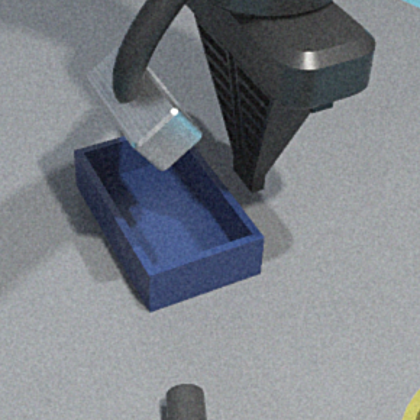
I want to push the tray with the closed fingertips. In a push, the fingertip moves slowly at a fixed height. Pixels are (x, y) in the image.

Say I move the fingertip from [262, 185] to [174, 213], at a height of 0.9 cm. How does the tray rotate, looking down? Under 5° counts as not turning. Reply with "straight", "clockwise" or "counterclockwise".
straight
